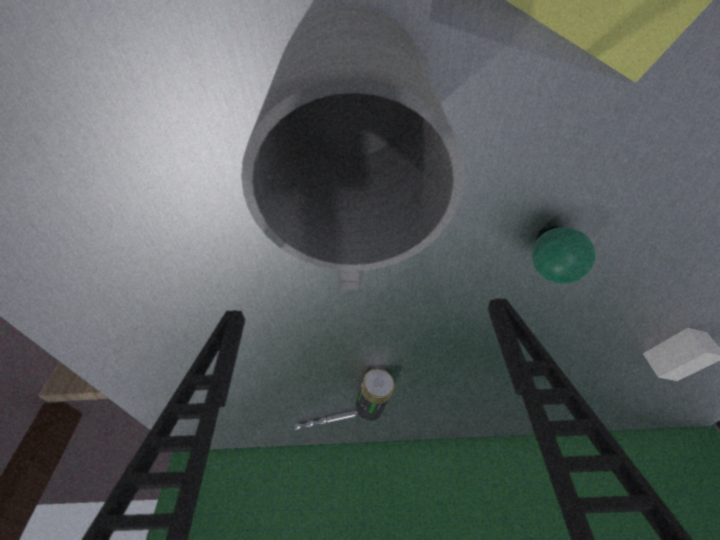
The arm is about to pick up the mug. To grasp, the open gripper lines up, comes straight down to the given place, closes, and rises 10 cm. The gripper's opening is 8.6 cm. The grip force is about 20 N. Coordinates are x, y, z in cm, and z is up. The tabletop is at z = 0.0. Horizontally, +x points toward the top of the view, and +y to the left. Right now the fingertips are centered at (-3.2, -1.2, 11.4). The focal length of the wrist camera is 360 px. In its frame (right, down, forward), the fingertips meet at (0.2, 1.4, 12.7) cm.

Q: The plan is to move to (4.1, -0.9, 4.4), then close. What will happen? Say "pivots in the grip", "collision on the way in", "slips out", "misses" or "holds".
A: misses
